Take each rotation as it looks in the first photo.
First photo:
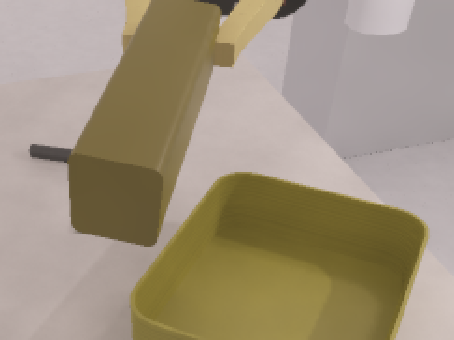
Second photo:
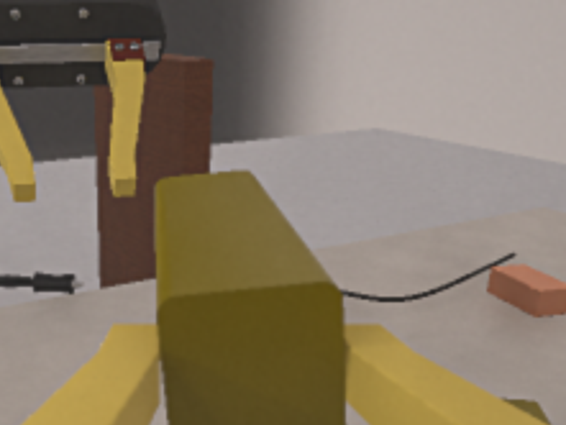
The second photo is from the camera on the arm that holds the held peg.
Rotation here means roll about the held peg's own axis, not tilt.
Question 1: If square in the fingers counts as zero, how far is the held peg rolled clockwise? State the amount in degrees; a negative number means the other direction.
5.9

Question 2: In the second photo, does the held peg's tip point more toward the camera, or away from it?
Away

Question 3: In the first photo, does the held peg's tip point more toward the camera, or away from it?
Toward

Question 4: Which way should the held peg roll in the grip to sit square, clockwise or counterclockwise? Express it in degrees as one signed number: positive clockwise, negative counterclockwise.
-5.9
